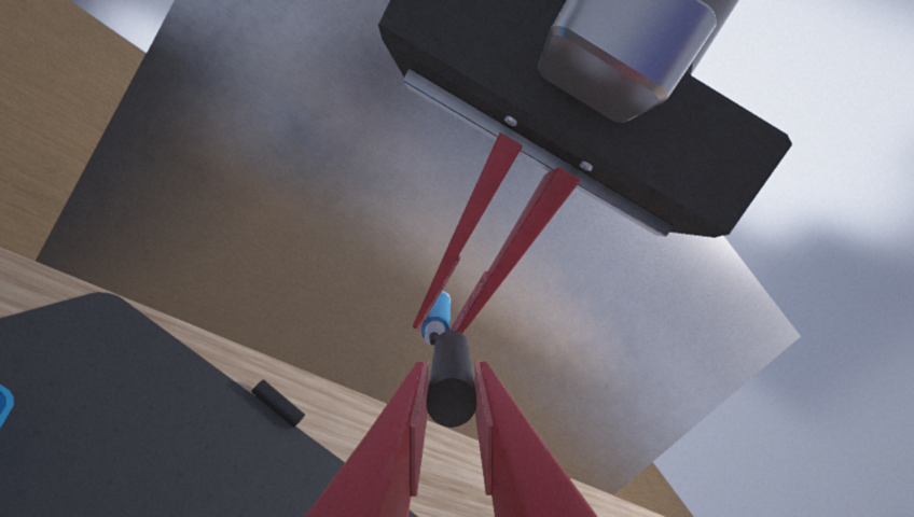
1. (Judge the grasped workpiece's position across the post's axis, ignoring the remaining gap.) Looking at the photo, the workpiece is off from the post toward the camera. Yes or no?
No

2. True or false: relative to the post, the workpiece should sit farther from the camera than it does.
False

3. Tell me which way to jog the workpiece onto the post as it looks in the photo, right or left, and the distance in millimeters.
Left, 8 millimeters
